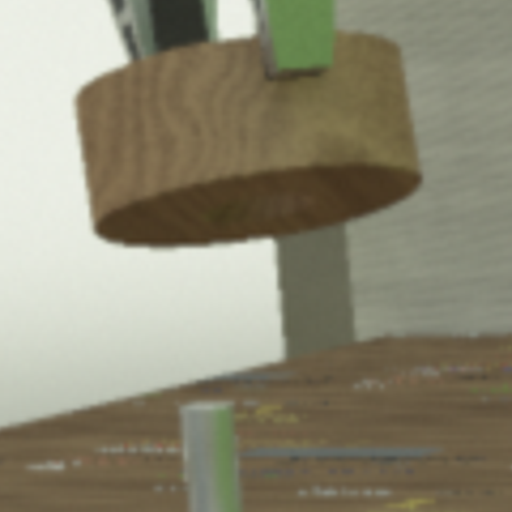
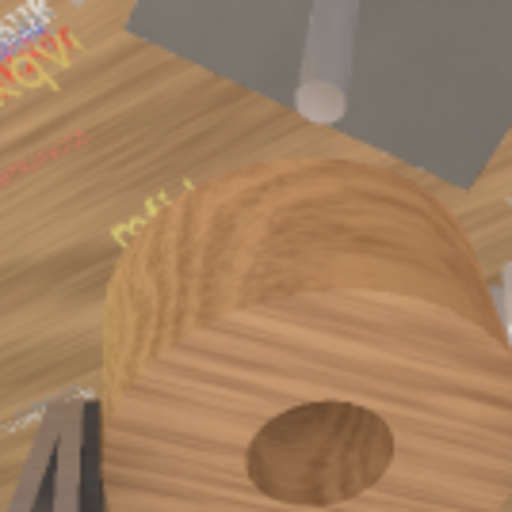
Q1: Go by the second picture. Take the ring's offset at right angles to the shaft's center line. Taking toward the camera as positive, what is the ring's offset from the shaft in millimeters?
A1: -9 mm
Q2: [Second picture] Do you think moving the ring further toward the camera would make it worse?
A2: No
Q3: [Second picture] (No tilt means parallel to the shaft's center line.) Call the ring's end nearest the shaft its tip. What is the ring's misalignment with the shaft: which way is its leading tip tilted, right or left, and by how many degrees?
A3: Left, 15.6 degrees
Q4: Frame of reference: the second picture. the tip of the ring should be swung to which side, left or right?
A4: right
